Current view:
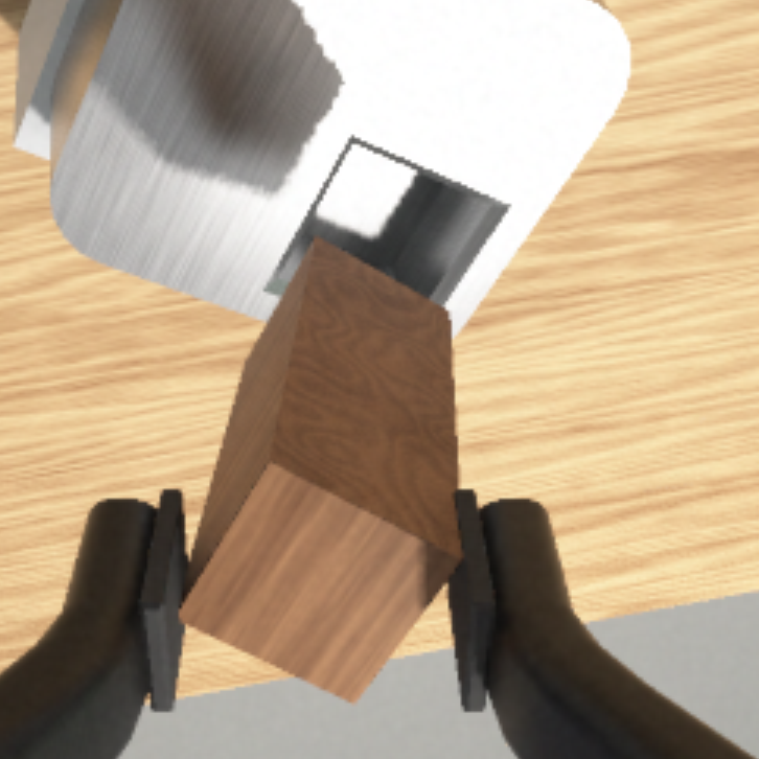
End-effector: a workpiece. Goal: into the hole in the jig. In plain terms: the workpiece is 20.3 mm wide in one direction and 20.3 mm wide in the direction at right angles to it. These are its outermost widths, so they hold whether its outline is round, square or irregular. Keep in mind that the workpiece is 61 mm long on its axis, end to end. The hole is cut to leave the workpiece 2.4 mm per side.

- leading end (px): (345, 336)
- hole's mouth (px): (386, 248)
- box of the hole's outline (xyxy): [279, 151, 494, 334]
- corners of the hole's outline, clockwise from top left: (355, 151), (494, 211), (412, 334), (279, 285)
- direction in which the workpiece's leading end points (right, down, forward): [0.06, -0.55, 0.83]
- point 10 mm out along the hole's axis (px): (397, 285)
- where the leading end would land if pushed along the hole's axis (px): (313, 210)
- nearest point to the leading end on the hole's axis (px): (425, 374)

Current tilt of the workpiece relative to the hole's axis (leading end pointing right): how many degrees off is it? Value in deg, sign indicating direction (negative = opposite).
8

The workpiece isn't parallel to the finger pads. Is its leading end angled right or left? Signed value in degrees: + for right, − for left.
4

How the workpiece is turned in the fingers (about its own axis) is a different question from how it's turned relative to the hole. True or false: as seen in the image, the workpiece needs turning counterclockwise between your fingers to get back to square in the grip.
True

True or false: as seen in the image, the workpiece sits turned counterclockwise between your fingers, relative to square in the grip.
False

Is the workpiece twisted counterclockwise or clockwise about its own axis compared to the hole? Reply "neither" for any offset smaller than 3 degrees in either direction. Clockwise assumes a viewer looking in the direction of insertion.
neither

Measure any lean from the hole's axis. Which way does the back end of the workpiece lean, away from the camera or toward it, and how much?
Toward the camera, 17 degrees.

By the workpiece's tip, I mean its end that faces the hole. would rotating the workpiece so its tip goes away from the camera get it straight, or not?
no

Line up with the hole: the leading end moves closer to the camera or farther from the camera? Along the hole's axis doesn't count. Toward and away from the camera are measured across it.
farther

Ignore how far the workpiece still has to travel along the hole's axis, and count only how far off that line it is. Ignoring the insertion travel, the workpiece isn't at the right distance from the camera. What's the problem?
It's too close to the camera.
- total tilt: 18 degrees
